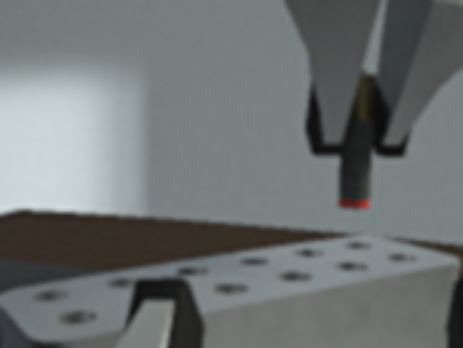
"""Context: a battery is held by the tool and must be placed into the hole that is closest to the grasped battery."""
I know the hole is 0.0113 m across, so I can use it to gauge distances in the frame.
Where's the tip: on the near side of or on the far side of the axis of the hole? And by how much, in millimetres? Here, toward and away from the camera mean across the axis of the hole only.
Can't tell exactly from this view: somewhere between 4.0 mm to the near side and 12.0 mm to the far side. I'd look again from closer, or from another side.

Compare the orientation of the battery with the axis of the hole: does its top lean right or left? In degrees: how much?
0 degrees

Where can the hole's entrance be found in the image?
(351, 266)

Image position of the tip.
(353, 207)

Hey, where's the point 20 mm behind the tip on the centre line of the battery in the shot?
(356, 146)

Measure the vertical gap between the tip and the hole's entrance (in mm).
20.3

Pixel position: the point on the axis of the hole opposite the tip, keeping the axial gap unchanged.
(353, 207)

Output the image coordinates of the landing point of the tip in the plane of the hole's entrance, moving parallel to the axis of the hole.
(351, 266)

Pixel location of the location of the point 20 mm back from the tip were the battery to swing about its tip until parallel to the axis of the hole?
(356, 146)
